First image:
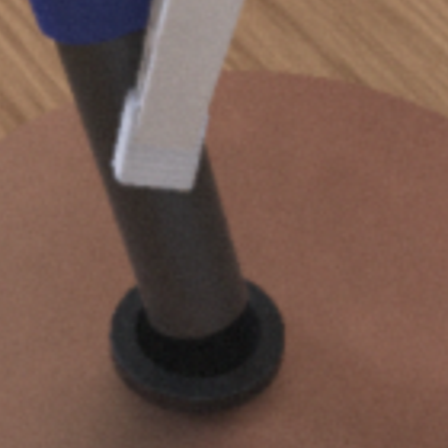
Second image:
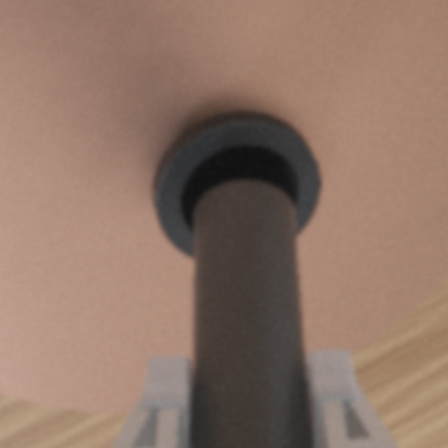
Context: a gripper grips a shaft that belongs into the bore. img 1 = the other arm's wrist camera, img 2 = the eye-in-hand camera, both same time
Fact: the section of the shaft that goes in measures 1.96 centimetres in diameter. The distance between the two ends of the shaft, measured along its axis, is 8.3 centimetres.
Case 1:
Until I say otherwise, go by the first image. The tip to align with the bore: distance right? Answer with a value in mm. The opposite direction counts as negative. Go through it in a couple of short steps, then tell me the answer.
Tip at [200, 311], bore at [198, 329]
Gap along the axis ≈ 4.7 mm
Pushed straight in, it lands at [199, 327]
Its miss has a component of 1.9 px right
Scale that way ≈ 5.17 px/mm
Offset = 1.9 / 5.17 = 0.4 mm
=> -0.4
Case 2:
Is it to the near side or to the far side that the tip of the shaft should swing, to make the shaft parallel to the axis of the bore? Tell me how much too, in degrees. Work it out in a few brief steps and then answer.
If it were straight, the shaft would be seen about 41° from end-on
It's seen about 52° from end-on
Its rear end leans 52 - 41 = 11° to the far side, so its tip points to the near side
=> Far side, 11°
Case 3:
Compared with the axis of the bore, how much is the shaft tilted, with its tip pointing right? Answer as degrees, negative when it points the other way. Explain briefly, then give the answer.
Tip at [200, 311]
50 mm back along its center line: [131, 90]
If it were straight, that would be at [207, 116]
The difference has a component of 77.7 px left
At about 5.94 px/mm, that's 77.7 / 5.94 = 13.1 mm
Its rear end leans asin(13.1 / 50) = 15° that way, so its tip points right
=> +15
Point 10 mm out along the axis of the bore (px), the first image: [199, 294]
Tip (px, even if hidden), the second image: [244, 208]
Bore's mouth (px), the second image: [240, 197]
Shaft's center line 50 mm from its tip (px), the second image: [251, 433]
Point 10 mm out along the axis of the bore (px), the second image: [252, 225]
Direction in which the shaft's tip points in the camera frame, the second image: [-0.06, -0.71, 0.70]
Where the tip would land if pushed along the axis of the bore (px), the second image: [239, 196]
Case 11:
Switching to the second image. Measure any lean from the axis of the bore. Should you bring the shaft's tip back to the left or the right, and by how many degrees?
The left, 16°
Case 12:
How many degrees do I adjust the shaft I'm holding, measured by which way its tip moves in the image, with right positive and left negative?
-16°
